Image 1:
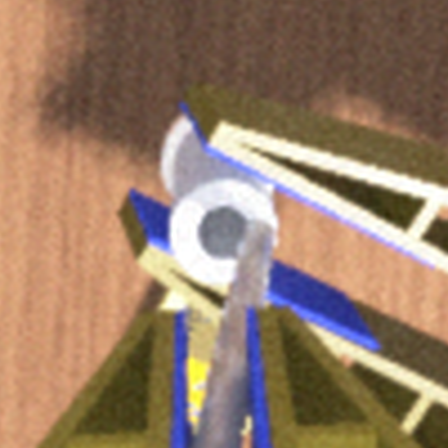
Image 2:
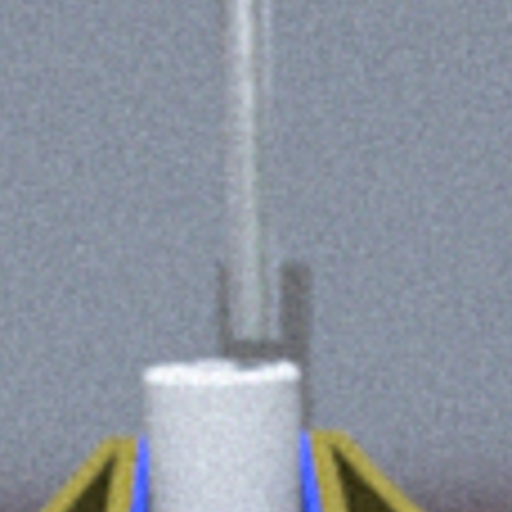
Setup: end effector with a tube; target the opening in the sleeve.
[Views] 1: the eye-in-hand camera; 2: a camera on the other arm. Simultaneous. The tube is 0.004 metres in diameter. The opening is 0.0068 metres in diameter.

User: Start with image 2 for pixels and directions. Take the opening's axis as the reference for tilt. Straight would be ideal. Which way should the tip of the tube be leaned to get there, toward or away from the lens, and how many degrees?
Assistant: Away from the lens, 6°

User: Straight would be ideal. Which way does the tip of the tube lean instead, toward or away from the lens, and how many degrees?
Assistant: Toward the lens, 6°

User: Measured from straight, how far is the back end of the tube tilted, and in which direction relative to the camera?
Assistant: 6°, away from the camera

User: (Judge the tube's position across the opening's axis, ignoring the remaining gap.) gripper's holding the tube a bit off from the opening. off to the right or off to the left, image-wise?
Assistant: to the right

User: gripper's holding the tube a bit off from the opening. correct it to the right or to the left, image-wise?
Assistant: to the left

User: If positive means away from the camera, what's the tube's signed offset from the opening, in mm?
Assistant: -3.1 mm
